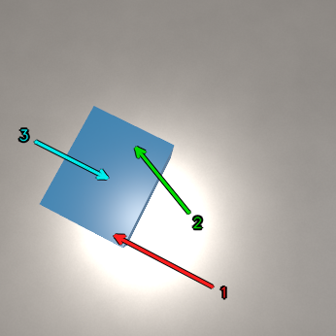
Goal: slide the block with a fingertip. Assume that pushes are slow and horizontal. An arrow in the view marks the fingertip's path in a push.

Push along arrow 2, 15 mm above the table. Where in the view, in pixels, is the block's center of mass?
(111, 179)

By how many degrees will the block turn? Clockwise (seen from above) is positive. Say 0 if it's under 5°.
-40
